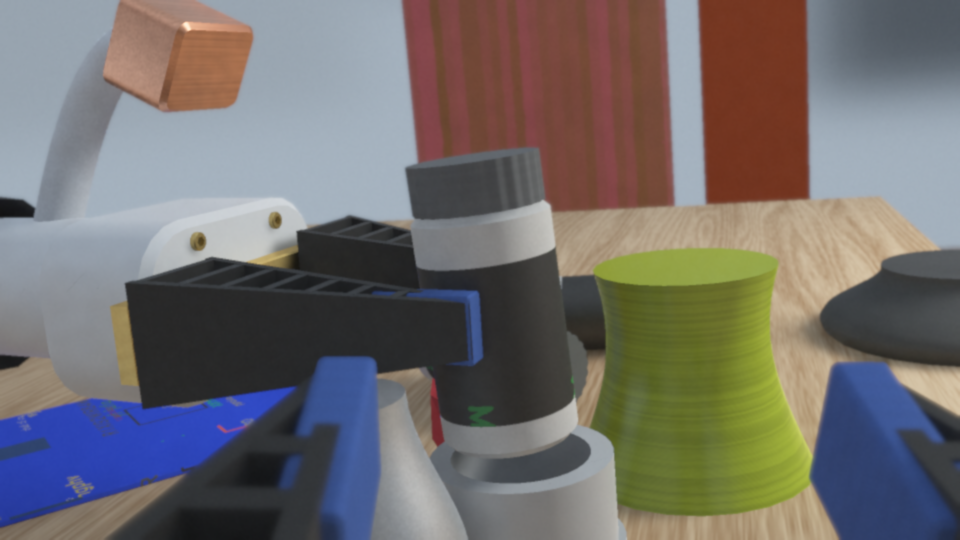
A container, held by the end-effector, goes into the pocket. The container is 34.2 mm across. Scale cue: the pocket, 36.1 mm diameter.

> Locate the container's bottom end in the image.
[511, 434]
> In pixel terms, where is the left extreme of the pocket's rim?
[450, 459]
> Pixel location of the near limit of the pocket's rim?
[523, 483]
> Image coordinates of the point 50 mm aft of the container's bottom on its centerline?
[483, 241]
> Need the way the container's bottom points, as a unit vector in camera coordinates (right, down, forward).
[0.14, 0.97, 0.19]
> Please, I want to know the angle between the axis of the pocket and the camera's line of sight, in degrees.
68°
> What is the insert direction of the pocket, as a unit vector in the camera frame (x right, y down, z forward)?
[0.09, 0.98, 0.20]
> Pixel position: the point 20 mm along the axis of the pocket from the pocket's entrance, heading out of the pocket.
[514, 379]
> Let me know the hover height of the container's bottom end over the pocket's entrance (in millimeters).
5.9 mm
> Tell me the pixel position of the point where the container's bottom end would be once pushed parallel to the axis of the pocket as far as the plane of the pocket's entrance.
[513, 456]
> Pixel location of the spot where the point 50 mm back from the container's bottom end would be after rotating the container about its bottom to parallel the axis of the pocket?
[495, 240]
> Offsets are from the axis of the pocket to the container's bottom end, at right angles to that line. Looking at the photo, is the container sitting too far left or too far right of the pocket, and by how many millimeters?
Too far left, 1.8 mm
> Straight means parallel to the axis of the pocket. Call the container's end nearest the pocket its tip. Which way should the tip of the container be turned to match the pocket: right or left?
Left
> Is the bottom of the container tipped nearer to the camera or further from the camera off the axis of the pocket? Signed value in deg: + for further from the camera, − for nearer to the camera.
-1
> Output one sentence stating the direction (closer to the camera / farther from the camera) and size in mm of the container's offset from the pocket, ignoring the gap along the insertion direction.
The container is 1.4 mm closer to the camera.
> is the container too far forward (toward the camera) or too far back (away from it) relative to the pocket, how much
too far forward, 1.4 mm
